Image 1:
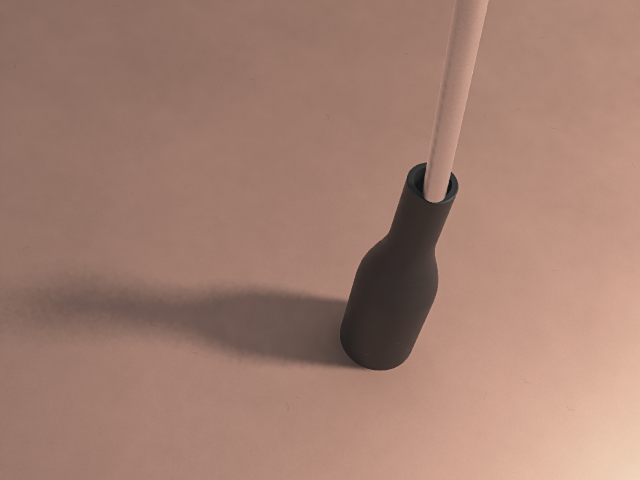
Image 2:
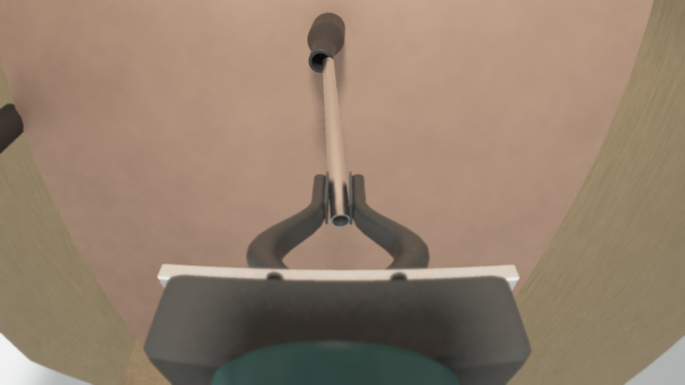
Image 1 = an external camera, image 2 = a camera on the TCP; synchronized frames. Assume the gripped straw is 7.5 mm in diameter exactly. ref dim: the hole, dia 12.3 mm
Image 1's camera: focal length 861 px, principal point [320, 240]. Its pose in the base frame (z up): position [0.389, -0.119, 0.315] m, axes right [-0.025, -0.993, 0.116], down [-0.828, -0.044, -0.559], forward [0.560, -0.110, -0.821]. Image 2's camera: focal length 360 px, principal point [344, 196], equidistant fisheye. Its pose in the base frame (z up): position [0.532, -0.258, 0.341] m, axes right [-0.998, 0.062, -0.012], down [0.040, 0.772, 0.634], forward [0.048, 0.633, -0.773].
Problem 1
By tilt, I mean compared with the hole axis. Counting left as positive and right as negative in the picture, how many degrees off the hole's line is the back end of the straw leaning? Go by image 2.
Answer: -6°
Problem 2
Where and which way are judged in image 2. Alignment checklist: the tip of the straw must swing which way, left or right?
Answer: right
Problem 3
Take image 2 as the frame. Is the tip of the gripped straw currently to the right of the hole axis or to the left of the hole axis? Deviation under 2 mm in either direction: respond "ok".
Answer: Right
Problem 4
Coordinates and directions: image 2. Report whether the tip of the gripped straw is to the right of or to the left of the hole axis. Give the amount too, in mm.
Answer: Right, 5 mm
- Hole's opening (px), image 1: [432, 182]
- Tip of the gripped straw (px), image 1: [434, 192]
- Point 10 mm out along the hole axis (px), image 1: [440, 162]
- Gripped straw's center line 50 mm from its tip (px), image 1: [454, 88]
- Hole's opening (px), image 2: [320, 61]
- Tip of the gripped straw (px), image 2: [328, 62]
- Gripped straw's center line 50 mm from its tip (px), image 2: [331, 99]
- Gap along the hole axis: 1 mm
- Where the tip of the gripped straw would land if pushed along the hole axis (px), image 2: [328, 61]
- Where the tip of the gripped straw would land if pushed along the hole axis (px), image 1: [433, 194]
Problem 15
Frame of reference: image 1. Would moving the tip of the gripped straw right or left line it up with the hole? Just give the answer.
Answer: Left
